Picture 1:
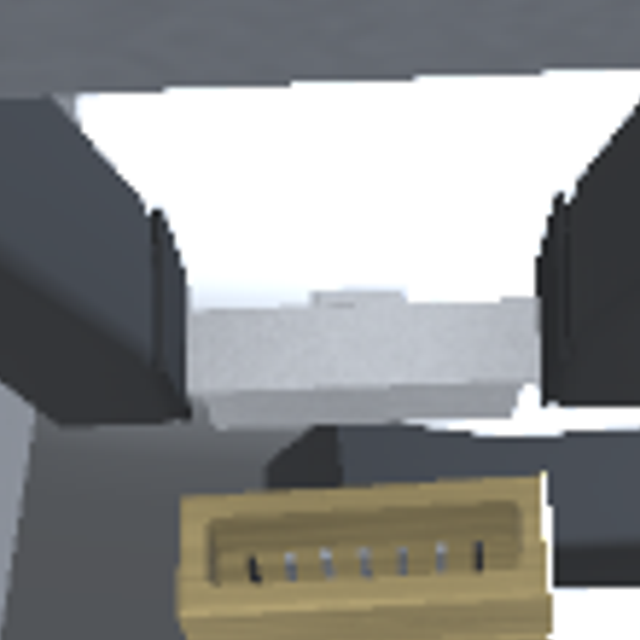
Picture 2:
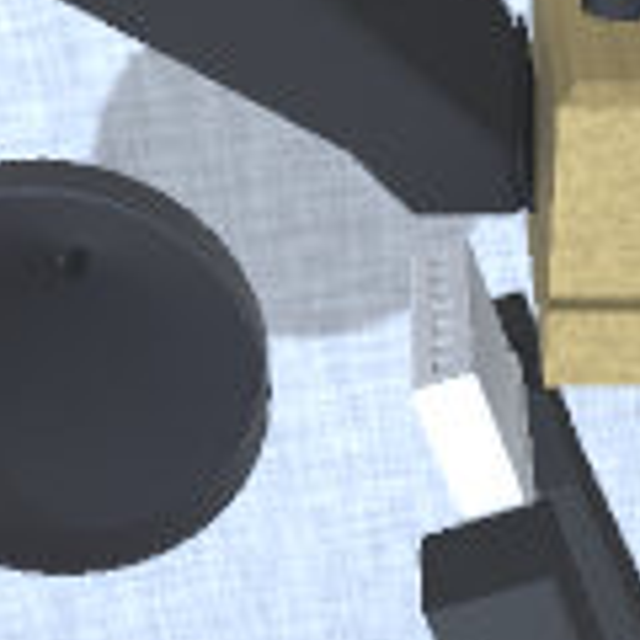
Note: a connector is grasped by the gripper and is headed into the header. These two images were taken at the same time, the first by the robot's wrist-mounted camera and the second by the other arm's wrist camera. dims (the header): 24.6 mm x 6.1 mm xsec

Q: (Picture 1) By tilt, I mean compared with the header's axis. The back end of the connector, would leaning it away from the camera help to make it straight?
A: Yes
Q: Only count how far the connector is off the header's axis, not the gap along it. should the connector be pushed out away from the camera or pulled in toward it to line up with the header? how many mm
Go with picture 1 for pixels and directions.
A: pulled in toward the camera, 12.7 mm
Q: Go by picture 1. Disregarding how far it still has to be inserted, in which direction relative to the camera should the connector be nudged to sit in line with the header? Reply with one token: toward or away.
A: toward
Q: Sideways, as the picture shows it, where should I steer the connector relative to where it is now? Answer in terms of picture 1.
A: Further left
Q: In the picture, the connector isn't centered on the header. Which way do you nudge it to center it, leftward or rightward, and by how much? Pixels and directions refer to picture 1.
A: Leftward, 1.7 mm
